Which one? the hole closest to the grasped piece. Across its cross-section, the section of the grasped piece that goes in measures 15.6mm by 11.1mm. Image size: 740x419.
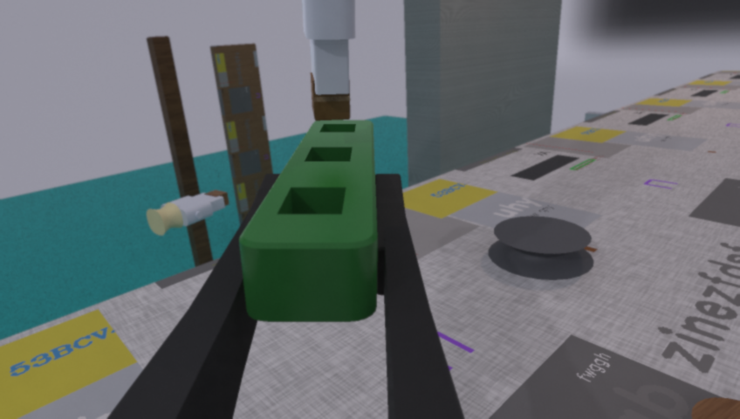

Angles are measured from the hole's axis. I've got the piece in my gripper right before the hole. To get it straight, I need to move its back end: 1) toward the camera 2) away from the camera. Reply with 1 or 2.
2

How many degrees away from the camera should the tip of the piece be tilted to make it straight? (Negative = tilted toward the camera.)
-5°

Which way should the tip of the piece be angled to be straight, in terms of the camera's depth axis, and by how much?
Toward the camera, 5°

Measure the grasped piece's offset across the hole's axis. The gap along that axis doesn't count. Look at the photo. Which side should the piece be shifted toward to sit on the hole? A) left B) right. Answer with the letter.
A

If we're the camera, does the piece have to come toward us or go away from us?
toward us

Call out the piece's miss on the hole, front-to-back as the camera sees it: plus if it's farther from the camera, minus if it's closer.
+12.3 mm

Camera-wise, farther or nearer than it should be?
Farther
